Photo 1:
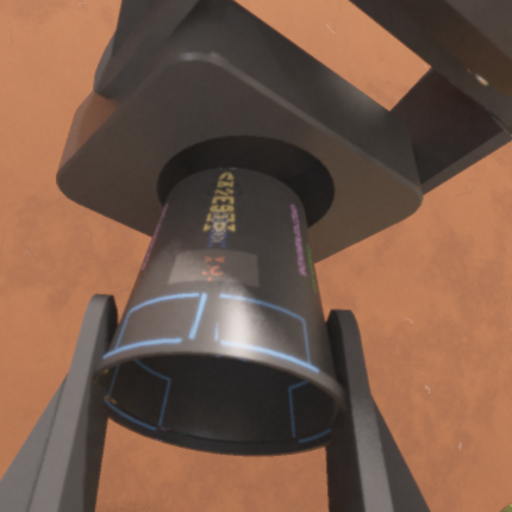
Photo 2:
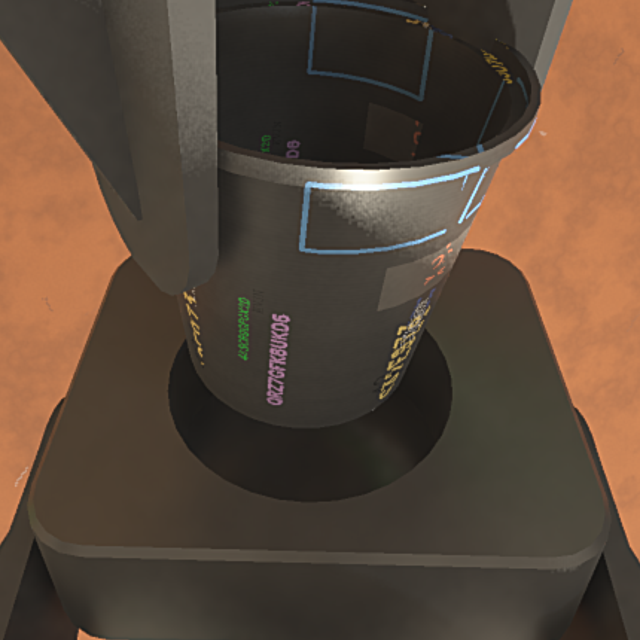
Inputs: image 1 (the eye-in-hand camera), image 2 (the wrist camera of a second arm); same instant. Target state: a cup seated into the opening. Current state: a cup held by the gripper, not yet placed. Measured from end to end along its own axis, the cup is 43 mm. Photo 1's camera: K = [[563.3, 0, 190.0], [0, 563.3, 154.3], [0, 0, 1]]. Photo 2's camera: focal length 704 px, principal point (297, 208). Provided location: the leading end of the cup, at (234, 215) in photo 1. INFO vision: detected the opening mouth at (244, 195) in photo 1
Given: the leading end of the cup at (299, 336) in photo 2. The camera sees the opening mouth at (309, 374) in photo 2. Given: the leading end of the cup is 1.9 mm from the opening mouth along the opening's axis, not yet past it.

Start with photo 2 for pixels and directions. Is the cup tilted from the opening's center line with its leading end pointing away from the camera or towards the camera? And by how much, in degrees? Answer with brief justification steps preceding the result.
If it were straight, the cup would be seen about 45° from end-on
It's seen about 44° from end-on
Its back end leans 45 - 44 = 1° towards the camera, so its leading end points away from the camera
So: away, 1 degree

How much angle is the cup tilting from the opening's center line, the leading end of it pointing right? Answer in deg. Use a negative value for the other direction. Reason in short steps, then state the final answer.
Leading end at (299, 336)
30 mm back along its center line: (316, 158)
If it were straight, that would be at (297, 154)
The difference has a component of 19.4 px right
At about 8.46 px/mm, that's 19.4 / 8.46 = 2.3 mm
Its back end leans asin(2.3 / 30) = 4° that way, so its leading end points left
So: -4

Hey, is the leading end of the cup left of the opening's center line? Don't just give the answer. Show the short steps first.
Leading end at (299, 336), opening at (309, 374)
Gap along the axis ≈ 1.9 mm
Pushed straight in, it lands at (299, 346)
Its miss has a component of 10.5 px left
Scale that way ≈ 7.08 px/mm
Offset = 10.5 / 7.08 = 1.5 mm
So: yes

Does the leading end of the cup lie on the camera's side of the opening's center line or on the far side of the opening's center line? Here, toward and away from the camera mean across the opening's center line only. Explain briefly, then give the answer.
Photo 2: leading end at (299, 336), opening at (309, 374)
Photo 1: leading end at (234, 215), opening at (244, 195)
Let g be the gap along the axis, d the offset away from photo 2's camera, and s the offset to the right in photo 2
s ≈ -1.5 mm
In photo 2 it looks 5.3 mm out along the axis: 0.67 g + 0.74 d + 0.01 s = 5.3
In photo 1 it looks -2.2 mm across the axis (right is positive): -0.62 d - 0.78 s = -2.2
Solving: g = 1.9 mm, d = 5.4 mm
So: far side
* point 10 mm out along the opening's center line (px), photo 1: (243, 233)
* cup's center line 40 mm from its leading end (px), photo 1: (217, 394)
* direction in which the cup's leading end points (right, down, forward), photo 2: [-0.07, 0.81, 0.59]
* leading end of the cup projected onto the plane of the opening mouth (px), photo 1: (234, 208)
